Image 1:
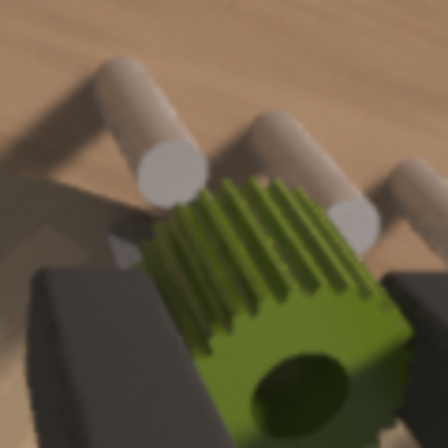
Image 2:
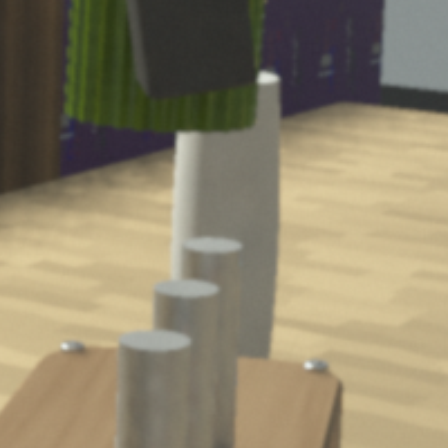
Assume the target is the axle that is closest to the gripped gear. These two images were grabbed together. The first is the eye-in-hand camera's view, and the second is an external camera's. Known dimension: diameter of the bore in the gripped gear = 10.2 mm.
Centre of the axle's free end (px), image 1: [172, 174]
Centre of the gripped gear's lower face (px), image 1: [234, 278]
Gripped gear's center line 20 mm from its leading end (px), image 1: [290, 378]
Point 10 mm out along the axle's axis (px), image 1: [191, 205]
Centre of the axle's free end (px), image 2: [154, 339]
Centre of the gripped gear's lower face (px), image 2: [160, 117]
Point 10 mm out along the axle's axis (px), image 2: [156, 266]
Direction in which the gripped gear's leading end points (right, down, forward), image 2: [-0.06, 0.99, 0.15]
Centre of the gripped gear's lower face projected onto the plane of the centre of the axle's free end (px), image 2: [153, 339]
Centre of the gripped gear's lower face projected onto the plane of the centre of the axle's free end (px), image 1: [173, 173]

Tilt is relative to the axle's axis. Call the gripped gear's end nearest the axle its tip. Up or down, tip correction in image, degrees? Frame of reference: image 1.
Down 2°

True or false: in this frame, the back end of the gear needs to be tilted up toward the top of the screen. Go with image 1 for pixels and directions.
True
